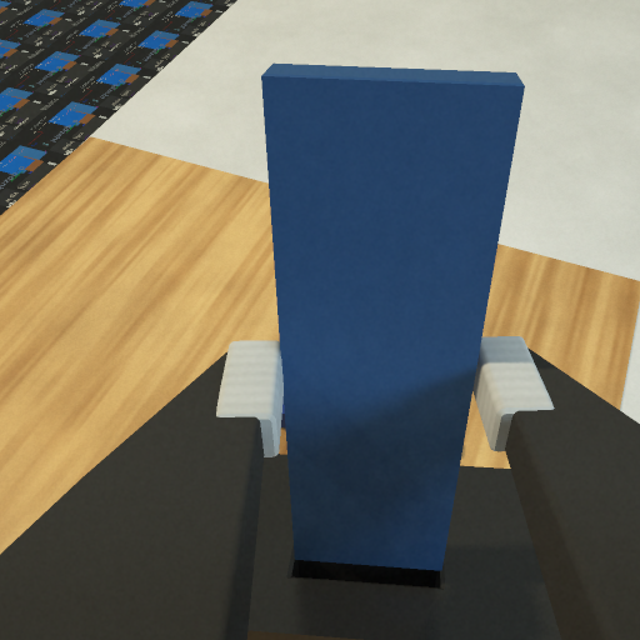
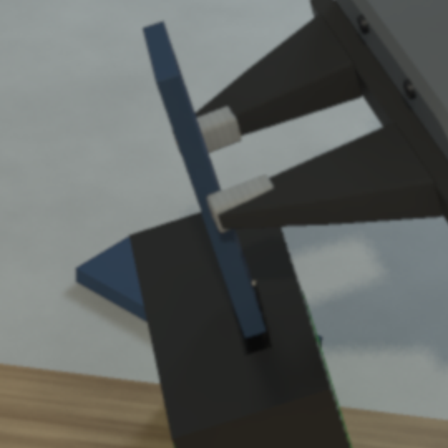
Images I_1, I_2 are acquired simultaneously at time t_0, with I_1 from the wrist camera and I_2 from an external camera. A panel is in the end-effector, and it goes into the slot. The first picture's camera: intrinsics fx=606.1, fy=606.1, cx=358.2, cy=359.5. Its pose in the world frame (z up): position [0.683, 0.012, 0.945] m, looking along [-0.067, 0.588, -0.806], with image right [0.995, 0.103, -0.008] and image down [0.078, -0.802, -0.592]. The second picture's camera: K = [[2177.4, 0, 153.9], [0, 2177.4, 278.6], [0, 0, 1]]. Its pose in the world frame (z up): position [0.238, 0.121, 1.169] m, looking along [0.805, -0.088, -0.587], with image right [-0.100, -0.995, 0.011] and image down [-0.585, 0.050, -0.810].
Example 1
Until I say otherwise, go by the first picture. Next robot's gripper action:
It's lined up and straight, so slide it straight in.
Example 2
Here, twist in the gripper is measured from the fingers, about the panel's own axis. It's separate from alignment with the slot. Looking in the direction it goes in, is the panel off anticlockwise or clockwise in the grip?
clockwise
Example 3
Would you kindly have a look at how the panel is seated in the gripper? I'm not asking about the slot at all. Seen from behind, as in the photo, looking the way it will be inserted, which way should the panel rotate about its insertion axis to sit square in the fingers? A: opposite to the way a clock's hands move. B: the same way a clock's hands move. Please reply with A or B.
A
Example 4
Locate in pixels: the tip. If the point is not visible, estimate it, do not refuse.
(368, 552)
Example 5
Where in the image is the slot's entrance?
(366, 564)
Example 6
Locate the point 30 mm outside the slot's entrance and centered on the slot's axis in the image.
(371, 447)
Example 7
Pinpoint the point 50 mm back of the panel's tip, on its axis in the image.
(380, 317)
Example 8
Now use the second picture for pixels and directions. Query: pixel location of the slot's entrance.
(250, 317)
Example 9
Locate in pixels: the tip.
(247, 304)
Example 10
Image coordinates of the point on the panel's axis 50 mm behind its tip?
(194, 149)
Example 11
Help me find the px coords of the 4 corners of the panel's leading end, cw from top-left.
(229, 278), (249, 272), (266, 331), (245, 338)
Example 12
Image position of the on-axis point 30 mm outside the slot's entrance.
(219, 227)
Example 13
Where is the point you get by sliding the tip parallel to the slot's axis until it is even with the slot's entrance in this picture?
(251, 316)
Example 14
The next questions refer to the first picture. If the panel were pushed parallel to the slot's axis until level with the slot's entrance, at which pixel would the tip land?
(368, 566)
